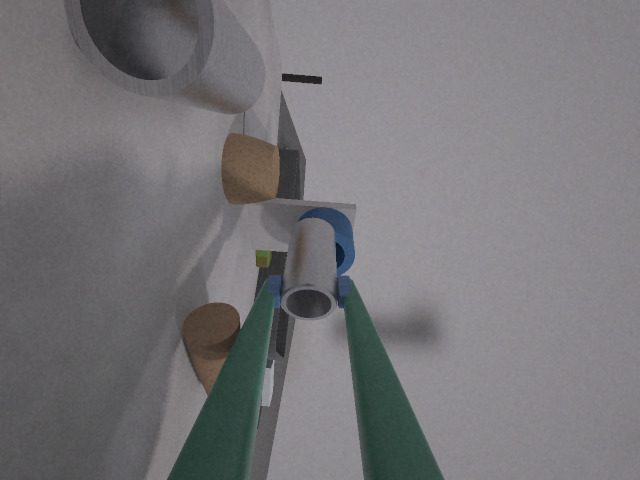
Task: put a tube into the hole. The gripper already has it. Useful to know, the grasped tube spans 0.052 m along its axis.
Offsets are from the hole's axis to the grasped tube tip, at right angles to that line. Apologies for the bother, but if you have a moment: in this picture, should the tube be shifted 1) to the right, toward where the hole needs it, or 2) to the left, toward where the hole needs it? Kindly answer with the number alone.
1
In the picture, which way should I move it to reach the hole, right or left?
right
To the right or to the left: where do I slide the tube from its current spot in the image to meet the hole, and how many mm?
To the right, 7 mm
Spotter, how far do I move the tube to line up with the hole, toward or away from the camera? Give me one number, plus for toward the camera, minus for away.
-19 mm
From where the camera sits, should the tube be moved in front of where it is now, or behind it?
behind
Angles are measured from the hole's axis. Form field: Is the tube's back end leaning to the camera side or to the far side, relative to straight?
The back end leans 4° to the far side.
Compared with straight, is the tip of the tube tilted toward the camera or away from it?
The tip is tilted 4° toward the camera.
